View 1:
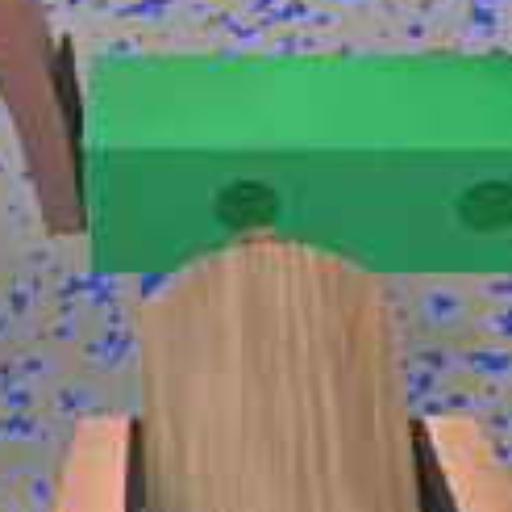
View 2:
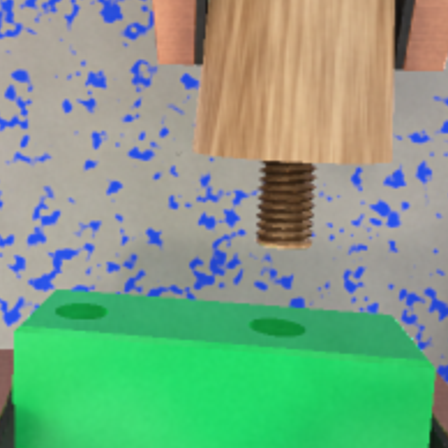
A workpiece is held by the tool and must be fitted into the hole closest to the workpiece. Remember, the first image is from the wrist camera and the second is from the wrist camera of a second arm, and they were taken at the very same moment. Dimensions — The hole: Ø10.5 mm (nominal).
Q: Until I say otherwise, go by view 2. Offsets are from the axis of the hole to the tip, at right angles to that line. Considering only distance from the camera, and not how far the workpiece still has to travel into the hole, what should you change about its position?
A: Move it farther from the camera

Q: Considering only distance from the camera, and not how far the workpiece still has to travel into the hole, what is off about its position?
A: It is too close to the camera

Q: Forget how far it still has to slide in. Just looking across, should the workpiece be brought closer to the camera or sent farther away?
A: farther away
